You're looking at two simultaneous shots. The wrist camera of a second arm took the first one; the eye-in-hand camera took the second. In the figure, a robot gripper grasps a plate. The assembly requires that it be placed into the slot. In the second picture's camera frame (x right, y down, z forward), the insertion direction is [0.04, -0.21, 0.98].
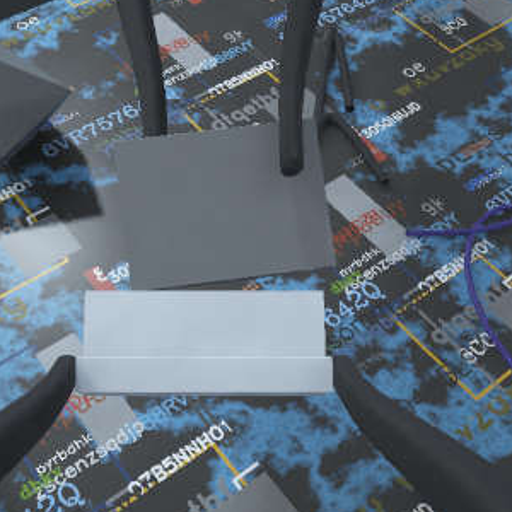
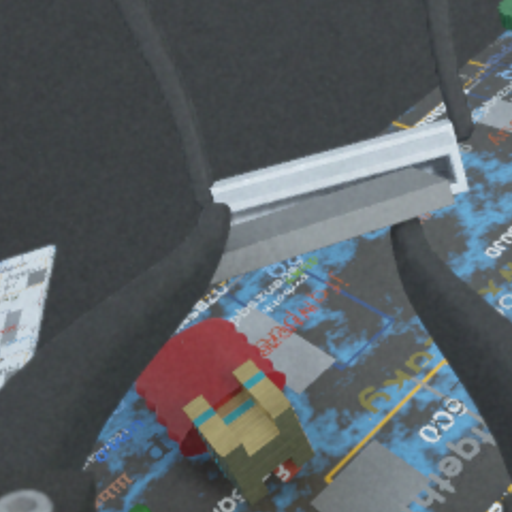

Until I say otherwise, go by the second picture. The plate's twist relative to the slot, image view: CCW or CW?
CCW
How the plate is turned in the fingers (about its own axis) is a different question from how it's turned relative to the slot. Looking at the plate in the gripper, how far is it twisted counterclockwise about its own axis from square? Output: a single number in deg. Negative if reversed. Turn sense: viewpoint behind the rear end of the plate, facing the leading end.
21
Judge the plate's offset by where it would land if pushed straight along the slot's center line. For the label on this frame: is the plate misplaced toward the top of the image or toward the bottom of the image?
Bottom
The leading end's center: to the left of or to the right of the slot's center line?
left
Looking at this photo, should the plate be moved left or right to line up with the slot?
It should be moved right.
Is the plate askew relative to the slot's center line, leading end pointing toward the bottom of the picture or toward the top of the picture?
down
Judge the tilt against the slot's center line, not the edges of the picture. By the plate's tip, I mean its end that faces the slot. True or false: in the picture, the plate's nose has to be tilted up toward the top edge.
True
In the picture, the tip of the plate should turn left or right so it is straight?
right
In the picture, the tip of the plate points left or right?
left
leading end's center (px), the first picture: [234, 280]
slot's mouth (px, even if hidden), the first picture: [204, 295]
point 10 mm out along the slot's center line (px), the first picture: [204, 259]
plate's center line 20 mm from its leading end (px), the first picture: [224, 209]
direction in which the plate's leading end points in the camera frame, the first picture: [0.13, 0.99, -0.06]
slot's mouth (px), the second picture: [337, 200]
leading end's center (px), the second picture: [304, 212]
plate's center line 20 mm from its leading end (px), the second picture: [310, 222]
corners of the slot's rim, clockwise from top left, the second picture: [220, 216], [449, 155], [456, 183], [228, 243]
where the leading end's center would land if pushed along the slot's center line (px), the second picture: [305, 208]
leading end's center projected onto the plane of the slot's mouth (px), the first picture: [234, 295]
